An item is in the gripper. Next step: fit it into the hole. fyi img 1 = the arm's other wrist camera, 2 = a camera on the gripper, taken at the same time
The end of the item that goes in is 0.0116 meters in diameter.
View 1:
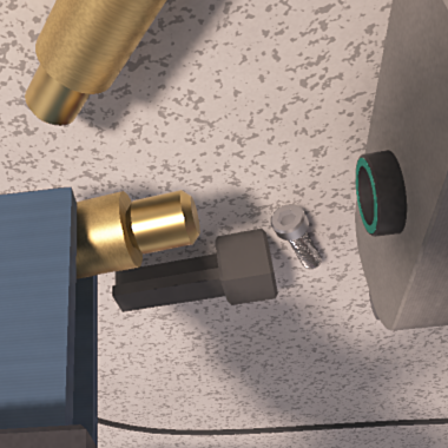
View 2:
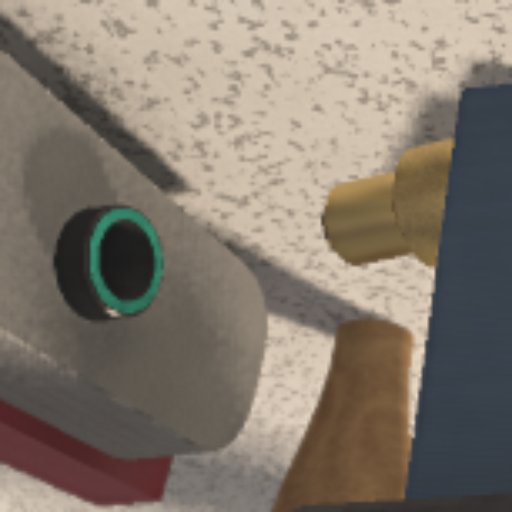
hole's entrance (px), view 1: (365, 195)
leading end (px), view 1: (195, 215)
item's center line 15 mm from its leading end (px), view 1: (126, 229)
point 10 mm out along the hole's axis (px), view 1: (312, 203)
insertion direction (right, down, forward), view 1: [0.97, -0.13, -0.19]
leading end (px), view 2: (340, 226)
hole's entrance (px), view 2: (127, 260)
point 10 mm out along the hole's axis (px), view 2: (189, 252)
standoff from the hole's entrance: 33.3 mm
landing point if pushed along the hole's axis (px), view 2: (129, 254)
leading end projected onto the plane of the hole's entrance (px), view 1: (364, 191)
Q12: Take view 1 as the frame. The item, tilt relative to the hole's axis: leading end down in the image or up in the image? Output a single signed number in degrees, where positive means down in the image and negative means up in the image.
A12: -4
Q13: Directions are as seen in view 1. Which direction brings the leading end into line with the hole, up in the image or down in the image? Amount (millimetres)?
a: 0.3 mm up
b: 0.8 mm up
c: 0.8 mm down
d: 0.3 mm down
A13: c
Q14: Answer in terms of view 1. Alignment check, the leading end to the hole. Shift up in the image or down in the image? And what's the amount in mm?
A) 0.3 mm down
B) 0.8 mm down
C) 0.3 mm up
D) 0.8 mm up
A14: B
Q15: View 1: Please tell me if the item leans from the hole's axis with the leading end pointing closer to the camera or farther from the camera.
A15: closer
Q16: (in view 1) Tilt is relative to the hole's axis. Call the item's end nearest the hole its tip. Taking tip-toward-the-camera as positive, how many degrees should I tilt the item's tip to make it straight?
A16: -6 degrees
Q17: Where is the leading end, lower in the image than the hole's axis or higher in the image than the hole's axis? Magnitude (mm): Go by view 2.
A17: 0.8 mm higher
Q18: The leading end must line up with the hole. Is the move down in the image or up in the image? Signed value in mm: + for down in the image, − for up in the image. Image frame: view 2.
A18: 0.8
